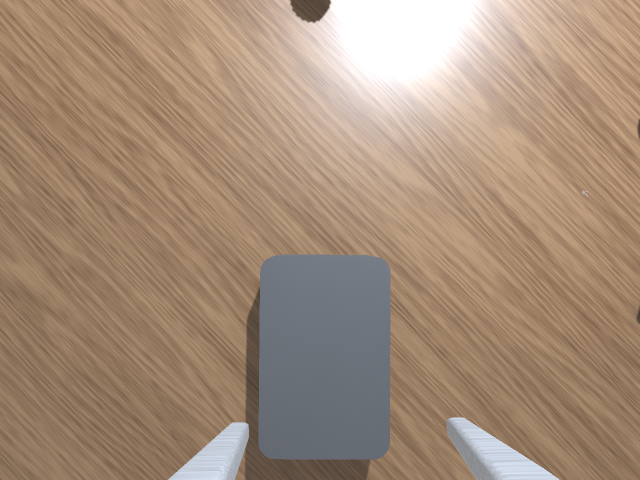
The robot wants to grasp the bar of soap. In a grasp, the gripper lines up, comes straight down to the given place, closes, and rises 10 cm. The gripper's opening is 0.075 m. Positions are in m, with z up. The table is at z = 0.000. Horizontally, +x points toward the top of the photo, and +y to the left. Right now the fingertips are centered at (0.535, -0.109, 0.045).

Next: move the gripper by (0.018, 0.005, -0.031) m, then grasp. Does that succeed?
Yes

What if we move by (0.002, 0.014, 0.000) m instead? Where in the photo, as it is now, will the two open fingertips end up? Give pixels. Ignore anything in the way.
(211, 425) and (409, 420)

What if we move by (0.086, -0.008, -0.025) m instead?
(277, 211) and (444, 208)
